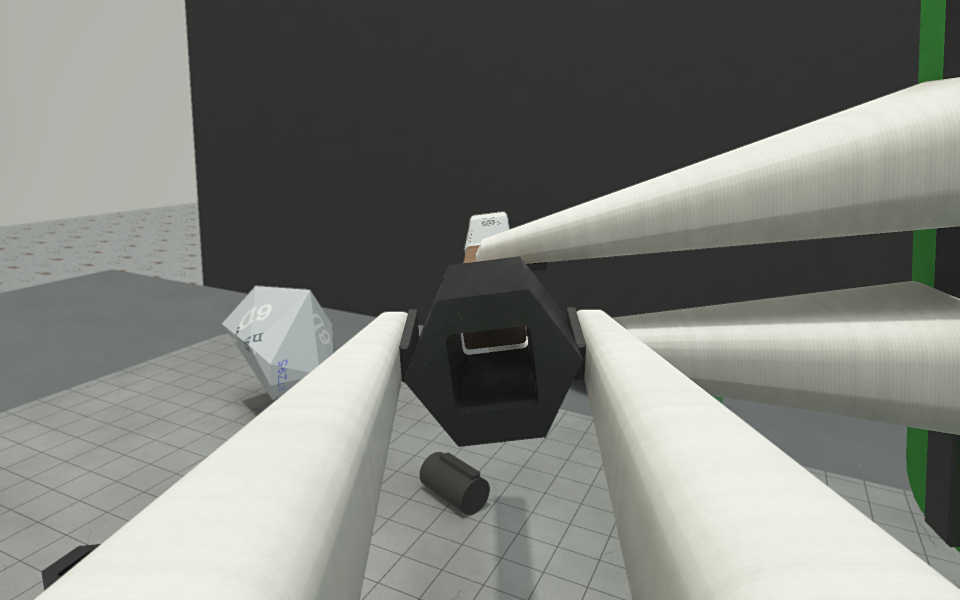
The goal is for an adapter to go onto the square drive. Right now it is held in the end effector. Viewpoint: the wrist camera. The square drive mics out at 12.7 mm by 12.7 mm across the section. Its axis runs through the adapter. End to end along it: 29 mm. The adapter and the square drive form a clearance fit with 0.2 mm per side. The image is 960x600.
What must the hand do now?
It's lined up and straight, so slide it straight on.
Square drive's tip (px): [492, 316]
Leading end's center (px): [492, 320]
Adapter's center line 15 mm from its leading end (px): [492, 342]
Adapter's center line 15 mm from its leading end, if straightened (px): [492, 343]
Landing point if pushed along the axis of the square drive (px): [492, 316]
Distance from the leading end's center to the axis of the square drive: 0 mm
